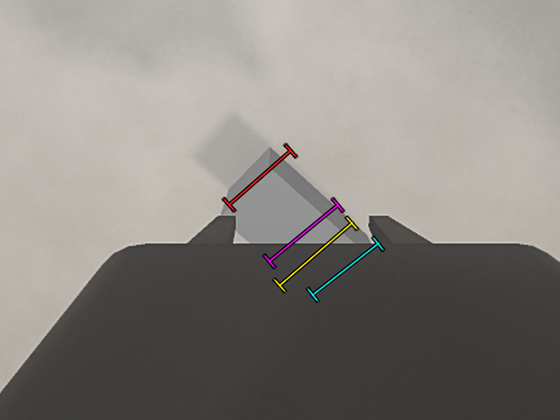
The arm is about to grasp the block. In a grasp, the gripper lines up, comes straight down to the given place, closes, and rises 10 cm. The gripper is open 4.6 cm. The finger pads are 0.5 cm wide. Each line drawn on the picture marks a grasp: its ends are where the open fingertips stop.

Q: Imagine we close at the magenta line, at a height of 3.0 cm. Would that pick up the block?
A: Yes.
